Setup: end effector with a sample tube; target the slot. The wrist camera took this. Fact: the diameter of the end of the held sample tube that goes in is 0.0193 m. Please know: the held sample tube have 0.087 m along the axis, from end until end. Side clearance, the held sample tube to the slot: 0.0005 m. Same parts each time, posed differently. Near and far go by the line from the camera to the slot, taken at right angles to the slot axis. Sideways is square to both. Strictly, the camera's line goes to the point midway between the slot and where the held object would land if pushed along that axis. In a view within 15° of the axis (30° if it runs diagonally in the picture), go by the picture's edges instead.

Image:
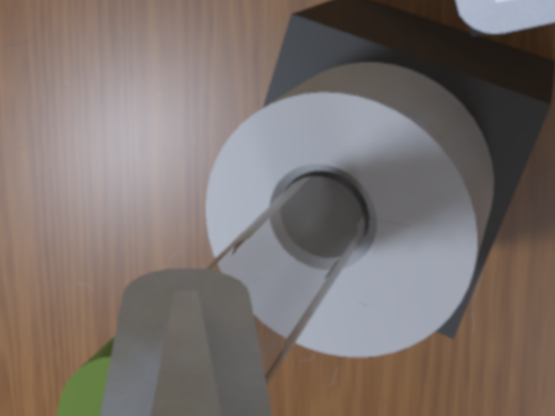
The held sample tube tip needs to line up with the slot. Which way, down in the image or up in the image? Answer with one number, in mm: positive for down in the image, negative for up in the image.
0.0
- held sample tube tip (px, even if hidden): (321, 217)
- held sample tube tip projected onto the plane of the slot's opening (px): (321, 217)
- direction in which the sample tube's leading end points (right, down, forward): [0.41, -0.17, 0.89]
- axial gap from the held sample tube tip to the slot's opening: 0.2 mm

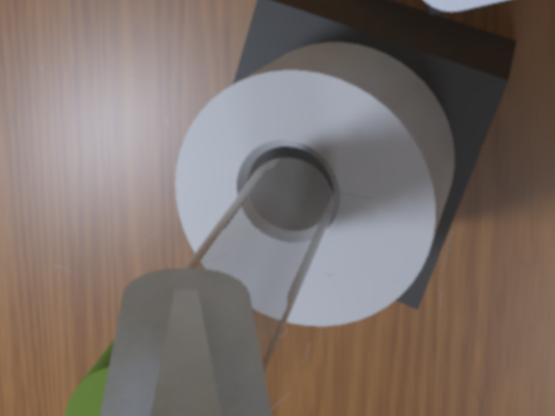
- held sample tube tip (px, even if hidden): (290, 197)
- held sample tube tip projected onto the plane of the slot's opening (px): (295, 192)
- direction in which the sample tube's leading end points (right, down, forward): [0.32, -0.23, 0.92]
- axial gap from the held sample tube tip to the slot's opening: 3.8 mm

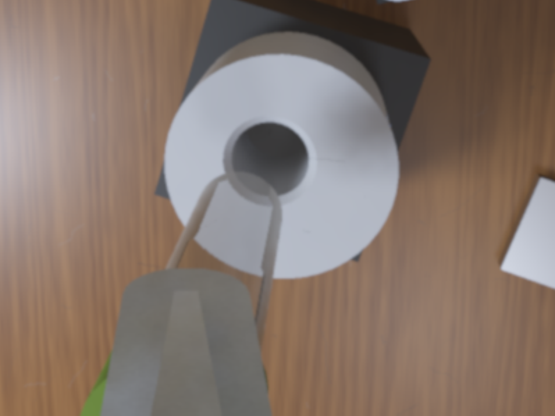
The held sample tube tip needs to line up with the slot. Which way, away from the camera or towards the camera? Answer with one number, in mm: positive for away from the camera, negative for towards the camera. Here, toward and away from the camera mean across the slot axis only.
-4.0
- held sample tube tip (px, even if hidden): (239, 211)
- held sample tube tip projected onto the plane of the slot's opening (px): (251, 172)
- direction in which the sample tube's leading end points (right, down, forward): [0.17, -0.18, 0.97]
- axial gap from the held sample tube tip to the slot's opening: 29.5 mm

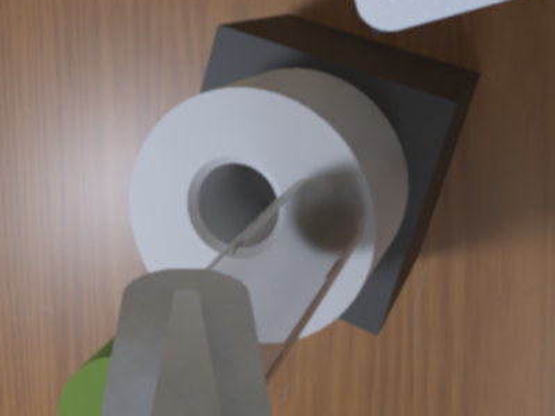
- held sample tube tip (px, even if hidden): (321, 217)
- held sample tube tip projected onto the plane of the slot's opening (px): (323, 215)
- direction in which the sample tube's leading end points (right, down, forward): [0.41, -0.17, 0.89]
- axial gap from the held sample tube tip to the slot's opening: 1.5 mm

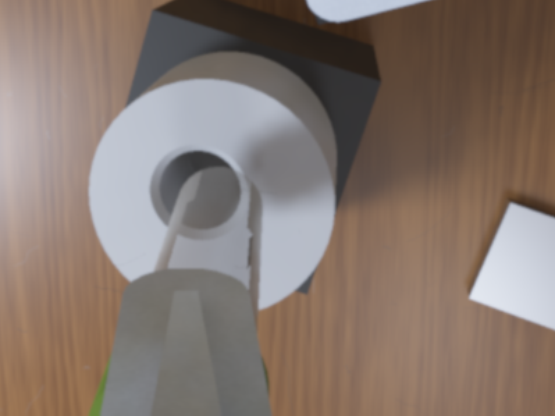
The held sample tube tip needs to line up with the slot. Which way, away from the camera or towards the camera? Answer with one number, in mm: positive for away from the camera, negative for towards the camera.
4.1
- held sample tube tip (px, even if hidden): (220, 206)
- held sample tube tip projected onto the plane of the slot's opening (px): (227, 189)
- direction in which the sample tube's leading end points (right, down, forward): [0.10, -0.20, 0.98]
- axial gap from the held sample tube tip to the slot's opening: 12.2 mm

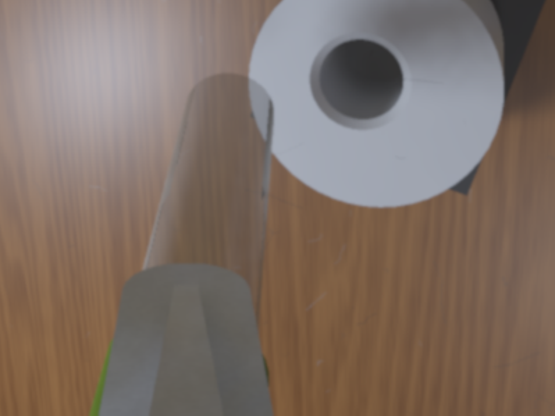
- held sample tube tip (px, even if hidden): (229, 110)
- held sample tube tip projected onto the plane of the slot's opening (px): (265, 74)
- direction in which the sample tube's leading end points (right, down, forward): [0.13, -0.47, 0.87]
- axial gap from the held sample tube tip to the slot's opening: 30.1 mm
